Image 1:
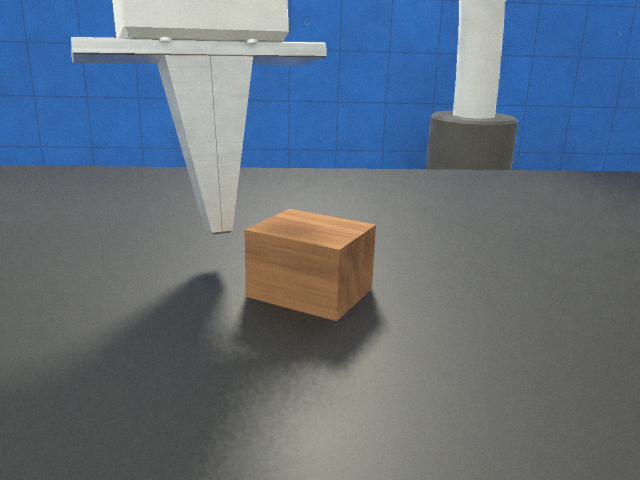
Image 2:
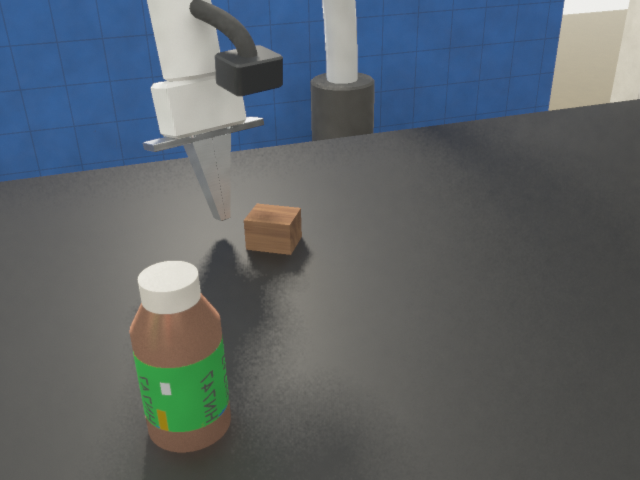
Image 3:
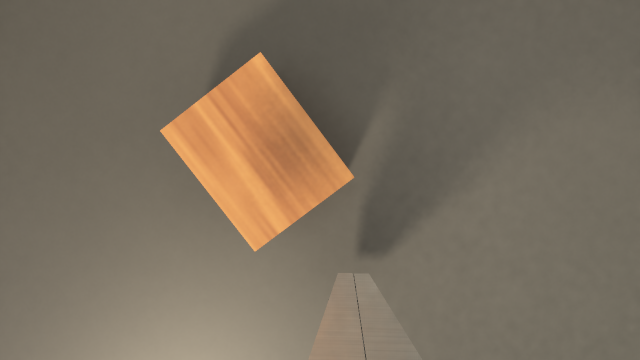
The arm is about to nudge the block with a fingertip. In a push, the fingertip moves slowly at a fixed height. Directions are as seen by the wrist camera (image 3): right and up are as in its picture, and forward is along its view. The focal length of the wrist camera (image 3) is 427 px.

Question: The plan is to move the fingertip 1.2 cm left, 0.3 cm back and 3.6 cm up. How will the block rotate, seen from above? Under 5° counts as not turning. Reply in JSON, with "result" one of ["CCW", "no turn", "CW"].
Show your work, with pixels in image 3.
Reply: The push goes from (352, 293) to (309, 170).
In image 3, it goes mostly up.
The center of mass is at (264, 152).
The push's line passes right of the center of mass.
Pushing up, right of the center of mass, turns it counterclockwise.
Answer: {"result": "CCW"}

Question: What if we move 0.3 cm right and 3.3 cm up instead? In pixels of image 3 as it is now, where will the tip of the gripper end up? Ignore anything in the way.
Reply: (360, 179)

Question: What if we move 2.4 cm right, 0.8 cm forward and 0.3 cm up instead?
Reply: (428, 275)

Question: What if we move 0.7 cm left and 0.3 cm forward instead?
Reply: (327, 290)

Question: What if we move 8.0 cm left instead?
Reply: (77, 293)
